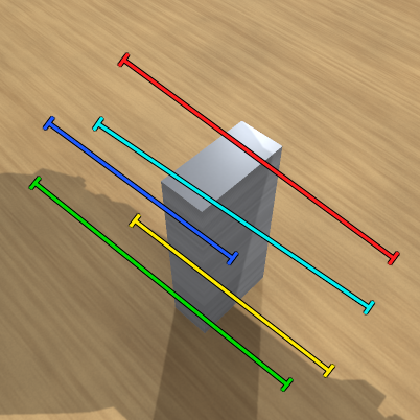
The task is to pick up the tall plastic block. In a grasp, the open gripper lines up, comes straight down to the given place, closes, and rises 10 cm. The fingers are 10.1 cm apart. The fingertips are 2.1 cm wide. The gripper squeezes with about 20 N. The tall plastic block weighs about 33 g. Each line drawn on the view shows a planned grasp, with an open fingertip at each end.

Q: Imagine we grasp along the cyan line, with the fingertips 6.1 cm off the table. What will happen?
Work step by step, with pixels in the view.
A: Open fingertips: [98, 123] and [369, 307]
Way in: clear.
The fingers overlap it by 1.0 cm from their tips.
Width at the pads: 1.5 cm
Once gripped, the pads press on it head-on.
Weight: about 33 g
Center of mass: [221, 238], 0.7 cm horizontally from the middle of where it's gripped
The pads can hold that.
Answer: It's held firmly, and lifts cleanly.
